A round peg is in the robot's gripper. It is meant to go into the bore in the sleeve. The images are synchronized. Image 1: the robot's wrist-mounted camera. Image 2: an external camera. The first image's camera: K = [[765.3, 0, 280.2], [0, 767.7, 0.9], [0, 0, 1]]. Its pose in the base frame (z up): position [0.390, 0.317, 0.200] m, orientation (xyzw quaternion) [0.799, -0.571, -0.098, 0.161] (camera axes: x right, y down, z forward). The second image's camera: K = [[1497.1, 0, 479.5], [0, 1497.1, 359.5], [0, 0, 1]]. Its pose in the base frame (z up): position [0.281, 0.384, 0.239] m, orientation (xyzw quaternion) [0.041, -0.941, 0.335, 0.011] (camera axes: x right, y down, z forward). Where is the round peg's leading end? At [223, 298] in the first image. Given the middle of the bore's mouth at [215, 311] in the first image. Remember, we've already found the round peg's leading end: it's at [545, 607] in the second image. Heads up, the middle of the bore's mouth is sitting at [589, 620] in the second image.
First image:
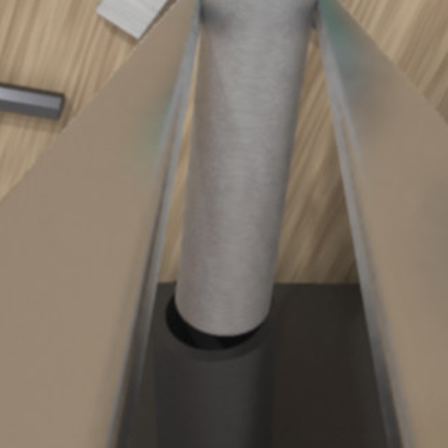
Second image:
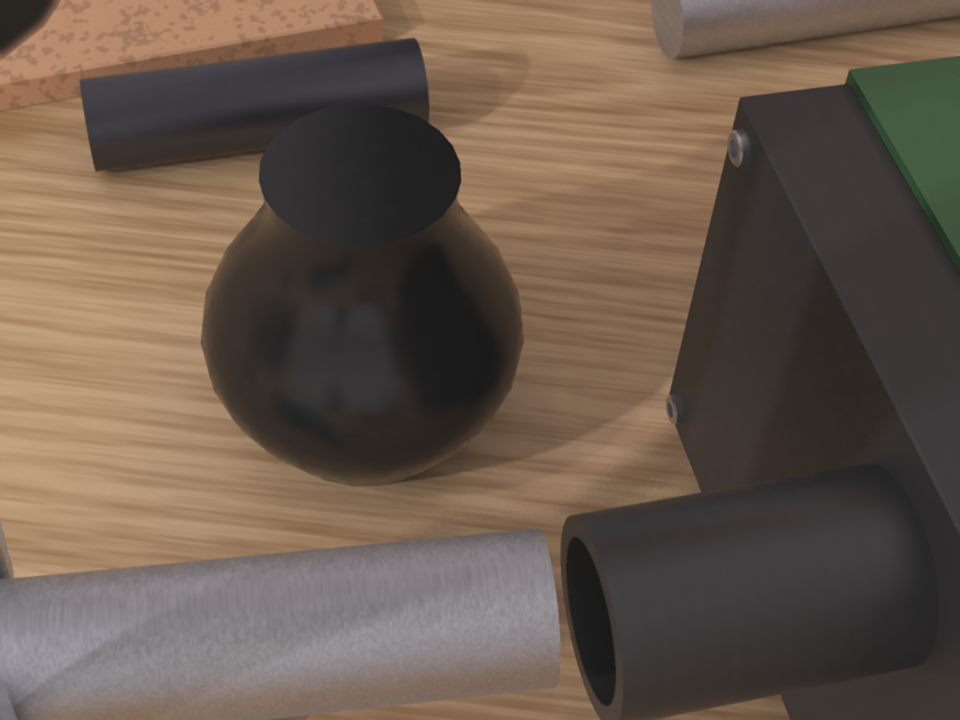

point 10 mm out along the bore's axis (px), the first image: [215, 276]
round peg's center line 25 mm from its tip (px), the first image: [234, 204]
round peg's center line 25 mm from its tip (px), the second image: [354, 627]
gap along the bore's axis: 5.8 mm
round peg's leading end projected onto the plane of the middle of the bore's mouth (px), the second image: [587, 599]
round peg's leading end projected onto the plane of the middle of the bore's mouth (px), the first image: [222, 319]
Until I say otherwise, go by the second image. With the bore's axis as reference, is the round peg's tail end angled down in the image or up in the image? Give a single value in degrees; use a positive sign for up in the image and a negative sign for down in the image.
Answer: +4.6
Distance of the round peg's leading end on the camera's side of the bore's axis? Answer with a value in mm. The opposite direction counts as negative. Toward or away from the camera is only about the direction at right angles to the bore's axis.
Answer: +1.2
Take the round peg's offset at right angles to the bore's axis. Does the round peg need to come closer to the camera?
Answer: No.
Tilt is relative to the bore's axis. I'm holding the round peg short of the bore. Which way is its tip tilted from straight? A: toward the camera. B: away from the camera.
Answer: A
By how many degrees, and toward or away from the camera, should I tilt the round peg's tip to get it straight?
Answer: 2.5 degrees, away from the camera.
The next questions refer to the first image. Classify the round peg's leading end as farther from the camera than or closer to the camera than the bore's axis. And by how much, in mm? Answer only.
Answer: 2.4 mm closer
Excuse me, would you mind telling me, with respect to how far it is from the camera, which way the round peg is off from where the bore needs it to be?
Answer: Too near the camera
